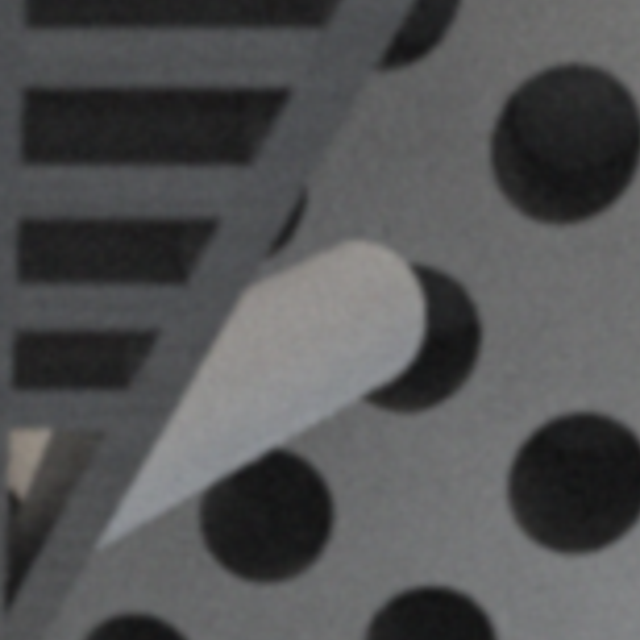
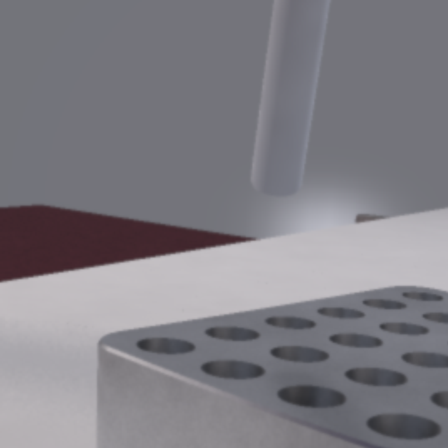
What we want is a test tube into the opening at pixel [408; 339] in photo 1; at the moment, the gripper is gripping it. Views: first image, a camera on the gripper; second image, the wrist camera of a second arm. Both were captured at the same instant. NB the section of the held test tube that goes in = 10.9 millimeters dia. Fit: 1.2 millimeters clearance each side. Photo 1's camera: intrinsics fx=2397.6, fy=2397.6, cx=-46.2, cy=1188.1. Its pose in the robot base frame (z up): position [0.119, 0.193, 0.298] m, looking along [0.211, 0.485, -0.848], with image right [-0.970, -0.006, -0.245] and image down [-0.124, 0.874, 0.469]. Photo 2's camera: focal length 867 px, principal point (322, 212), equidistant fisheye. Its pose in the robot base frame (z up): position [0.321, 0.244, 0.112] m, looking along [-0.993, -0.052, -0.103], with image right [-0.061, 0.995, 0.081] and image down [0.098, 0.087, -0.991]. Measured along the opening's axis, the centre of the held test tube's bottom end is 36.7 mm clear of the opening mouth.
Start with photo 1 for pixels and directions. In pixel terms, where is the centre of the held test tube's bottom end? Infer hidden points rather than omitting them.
(365, 311)

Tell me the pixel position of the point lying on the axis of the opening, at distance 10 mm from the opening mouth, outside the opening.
(399, 358)

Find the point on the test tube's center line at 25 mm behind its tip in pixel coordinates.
(213, 392)

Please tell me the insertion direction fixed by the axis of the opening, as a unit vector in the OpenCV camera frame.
[0.24, -0.47, 0.85]

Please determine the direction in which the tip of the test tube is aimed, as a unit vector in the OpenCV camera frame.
[0.55, -0.48, 0.68]

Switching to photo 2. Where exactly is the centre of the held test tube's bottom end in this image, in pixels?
(275, 186)

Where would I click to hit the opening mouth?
(299, 353)

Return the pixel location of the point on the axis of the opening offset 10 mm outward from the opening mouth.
(303, 310)

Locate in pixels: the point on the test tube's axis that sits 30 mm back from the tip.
(294, 52)

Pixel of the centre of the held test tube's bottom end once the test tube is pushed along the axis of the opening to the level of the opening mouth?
(263, 351)

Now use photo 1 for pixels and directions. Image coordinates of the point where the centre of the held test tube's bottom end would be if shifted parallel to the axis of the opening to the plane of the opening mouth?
(405, 248)

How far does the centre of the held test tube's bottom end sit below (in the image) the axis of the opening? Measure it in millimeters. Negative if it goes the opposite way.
-8

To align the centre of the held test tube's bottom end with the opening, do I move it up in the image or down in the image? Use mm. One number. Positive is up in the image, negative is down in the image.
-8

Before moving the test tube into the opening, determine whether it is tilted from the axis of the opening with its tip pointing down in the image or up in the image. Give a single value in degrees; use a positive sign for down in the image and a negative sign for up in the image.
-5

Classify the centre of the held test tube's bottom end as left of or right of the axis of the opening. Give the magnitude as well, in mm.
Left, 1 mm

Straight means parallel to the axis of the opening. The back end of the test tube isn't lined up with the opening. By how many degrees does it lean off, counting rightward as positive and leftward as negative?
-20°
